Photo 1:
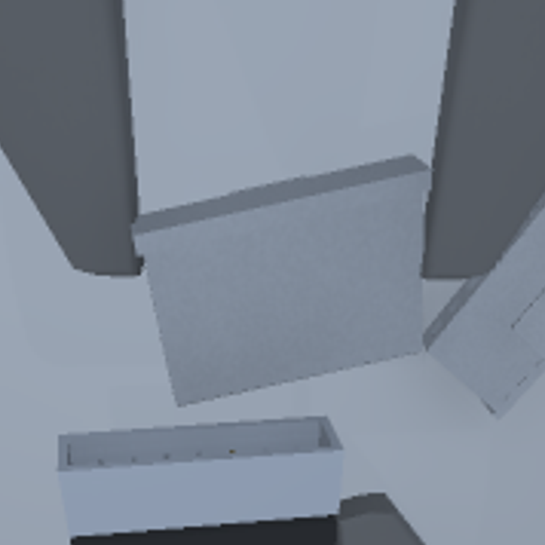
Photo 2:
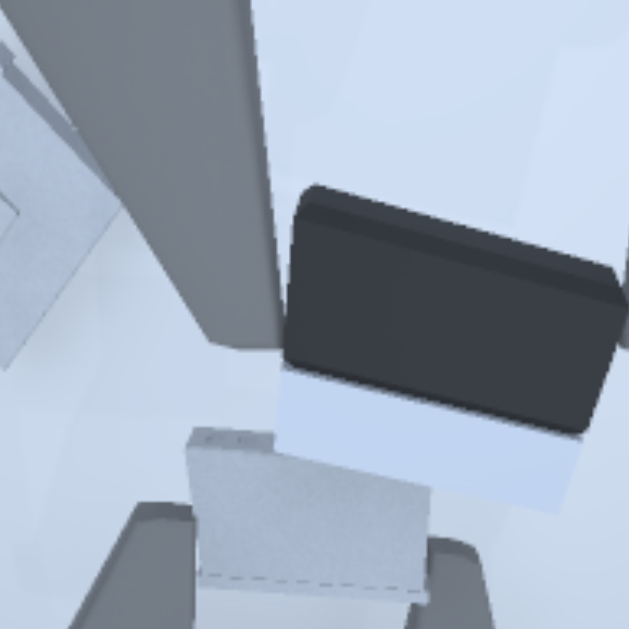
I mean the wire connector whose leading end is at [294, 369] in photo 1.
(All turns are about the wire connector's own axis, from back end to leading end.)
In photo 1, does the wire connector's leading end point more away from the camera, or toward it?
Away
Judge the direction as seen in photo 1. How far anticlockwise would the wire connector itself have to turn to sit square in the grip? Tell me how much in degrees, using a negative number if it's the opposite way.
-11
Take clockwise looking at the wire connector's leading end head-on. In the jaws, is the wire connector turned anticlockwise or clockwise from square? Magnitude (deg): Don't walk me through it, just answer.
Clockwise, 11°
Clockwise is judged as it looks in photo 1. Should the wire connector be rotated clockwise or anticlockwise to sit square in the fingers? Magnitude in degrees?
Clockwise, 11°
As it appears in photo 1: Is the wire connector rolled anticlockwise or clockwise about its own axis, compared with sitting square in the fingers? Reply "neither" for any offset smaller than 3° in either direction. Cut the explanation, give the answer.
Anticlockwise
